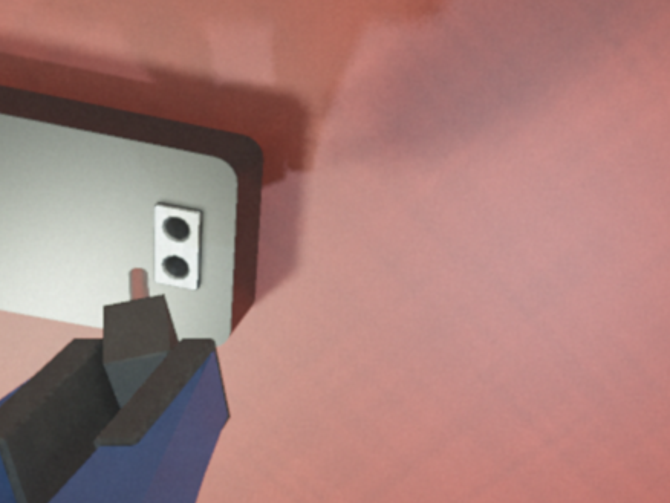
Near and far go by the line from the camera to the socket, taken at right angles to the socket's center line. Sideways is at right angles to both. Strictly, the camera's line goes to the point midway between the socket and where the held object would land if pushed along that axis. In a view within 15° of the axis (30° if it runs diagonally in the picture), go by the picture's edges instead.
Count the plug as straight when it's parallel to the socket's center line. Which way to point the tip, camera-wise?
Toward the camera.

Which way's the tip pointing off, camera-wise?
Away from the camera.

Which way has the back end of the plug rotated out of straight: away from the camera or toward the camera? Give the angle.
Toward the camera, 9°

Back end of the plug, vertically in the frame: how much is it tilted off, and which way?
25°, down

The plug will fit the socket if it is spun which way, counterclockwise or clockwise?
clockwise

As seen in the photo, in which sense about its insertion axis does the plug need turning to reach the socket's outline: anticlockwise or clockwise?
clockwise

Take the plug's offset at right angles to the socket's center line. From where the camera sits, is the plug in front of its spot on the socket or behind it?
in front

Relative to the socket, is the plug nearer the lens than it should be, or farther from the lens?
Nearer

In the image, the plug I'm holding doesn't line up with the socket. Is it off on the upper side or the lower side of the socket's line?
lower

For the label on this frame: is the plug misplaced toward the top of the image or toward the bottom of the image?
Bottom
